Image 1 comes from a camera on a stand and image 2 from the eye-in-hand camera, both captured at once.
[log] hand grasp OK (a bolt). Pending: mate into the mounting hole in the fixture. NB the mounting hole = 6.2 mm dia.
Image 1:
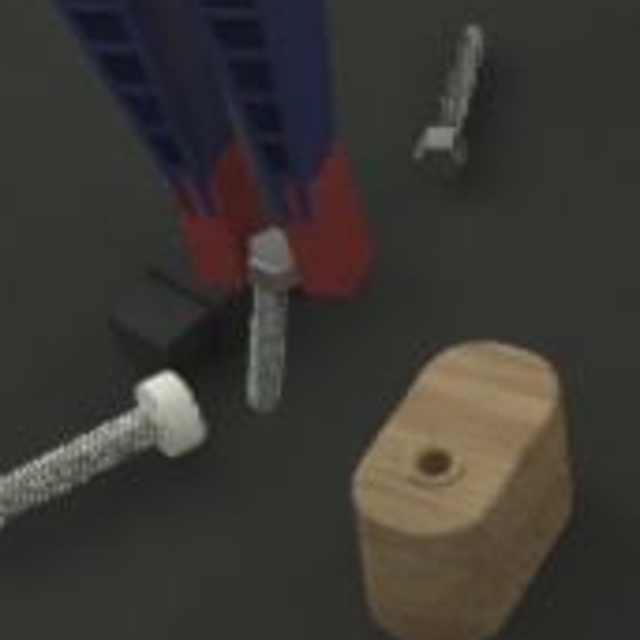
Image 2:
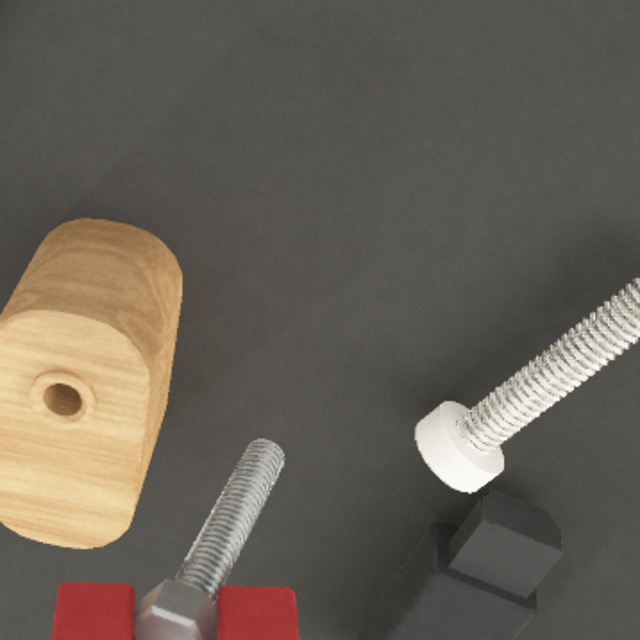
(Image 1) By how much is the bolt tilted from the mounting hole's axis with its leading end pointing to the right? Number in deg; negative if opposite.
-9

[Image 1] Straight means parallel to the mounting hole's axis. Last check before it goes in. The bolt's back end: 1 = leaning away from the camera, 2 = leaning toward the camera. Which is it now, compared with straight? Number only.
2

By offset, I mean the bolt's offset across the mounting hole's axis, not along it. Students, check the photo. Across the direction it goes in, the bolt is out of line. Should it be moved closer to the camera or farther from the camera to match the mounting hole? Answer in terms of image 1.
Closer

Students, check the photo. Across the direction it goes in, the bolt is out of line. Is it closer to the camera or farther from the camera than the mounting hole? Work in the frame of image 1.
Farther
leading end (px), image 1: (263, 397)
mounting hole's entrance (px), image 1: (434, 460)
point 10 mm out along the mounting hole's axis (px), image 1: (429, 420)
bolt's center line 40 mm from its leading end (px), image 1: (275, 248)
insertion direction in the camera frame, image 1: [0.09, 0.78, 0.62]
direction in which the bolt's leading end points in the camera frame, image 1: [-0.09, 0.73, 0.68]
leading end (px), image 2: (266, 454)
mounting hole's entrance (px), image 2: (61, 403)
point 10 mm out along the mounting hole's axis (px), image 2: (44, 442)
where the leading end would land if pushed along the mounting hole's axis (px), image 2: (270, 429)
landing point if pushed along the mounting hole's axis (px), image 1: (267, 421)
